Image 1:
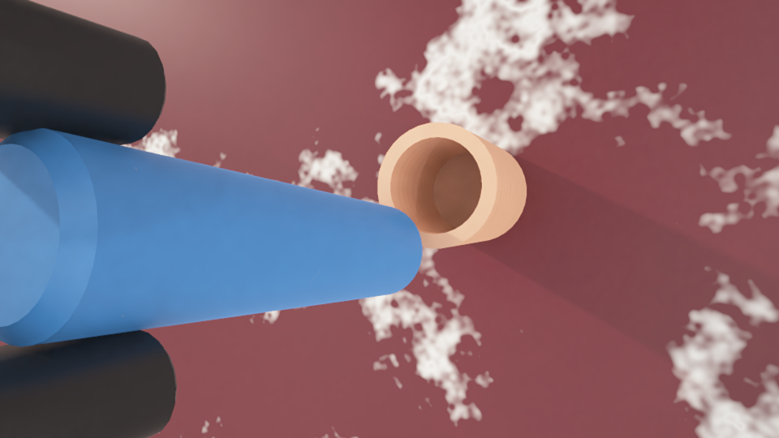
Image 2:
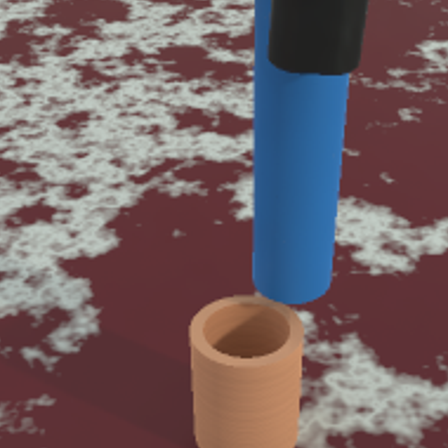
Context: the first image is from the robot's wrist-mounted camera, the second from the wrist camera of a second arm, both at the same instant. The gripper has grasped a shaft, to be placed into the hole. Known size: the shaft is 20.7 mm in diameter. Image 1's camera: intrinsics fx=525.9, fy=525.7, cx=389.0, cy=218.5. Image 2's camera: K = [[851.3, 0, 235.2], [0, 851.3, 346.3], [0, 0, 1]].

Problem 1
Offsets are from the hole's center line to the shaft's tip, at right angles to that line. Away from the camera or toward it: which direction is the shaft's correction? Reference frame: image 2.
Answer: Toward the camera.

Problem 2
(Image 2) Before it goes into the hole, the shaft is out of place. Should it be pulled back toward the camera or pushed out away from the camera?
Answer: Pulled back

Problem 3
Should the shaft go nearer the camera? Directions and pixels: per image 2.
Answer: Yes

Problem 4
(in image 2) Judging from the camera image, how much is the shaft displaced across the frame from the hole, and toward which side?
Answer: 11 mm toward the right

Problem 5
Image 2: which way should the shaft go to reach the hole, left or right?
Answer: left

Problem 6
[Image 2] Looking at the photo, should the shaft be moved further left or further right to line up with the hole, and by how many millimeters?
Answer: Further left, 11 mm

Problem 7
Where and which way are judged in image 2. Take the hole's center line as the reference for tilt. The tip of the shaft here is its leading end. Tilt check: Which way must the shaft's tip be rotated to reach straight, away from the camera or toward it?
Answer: The tip must be rotated 4° toward the camera.
